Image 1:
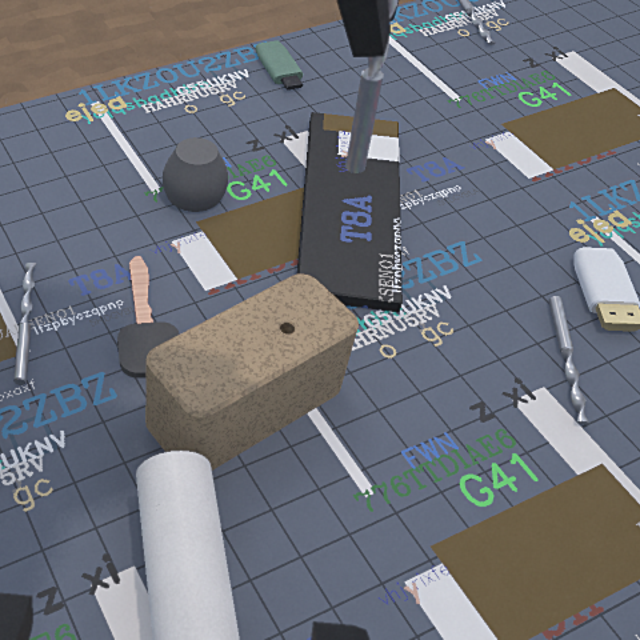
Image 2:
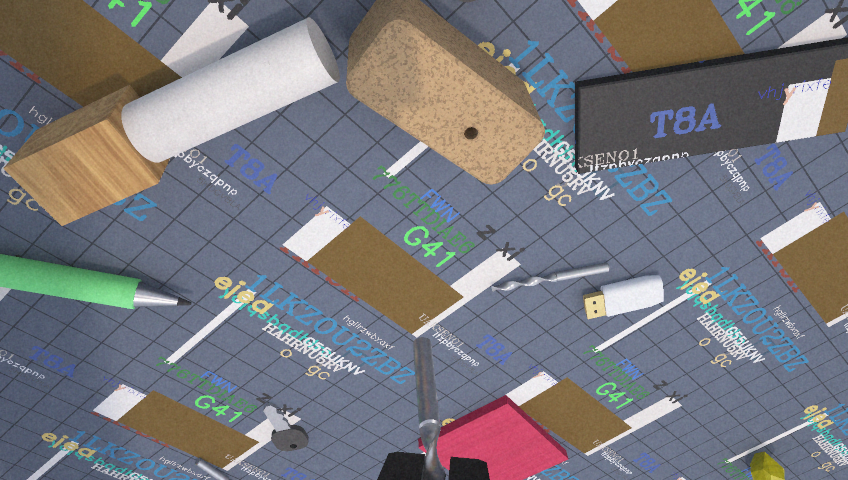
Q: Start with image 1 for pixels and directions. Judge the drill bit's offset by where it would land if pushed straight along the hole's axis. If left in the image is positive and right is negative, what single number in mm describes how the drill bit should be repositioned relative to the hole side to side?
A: +8.3 mm
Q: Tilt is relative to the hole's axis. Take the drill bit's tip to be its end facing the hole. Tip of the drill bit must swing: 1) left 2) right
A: 1
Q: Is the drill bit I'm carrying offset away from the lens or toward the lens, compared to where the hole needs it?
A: It's offset toward the lens.
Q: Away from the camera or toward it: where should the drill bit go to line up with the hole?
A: Away from it
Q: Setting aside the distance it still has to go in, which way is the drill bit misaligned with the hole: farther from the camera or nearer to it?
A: Nearer
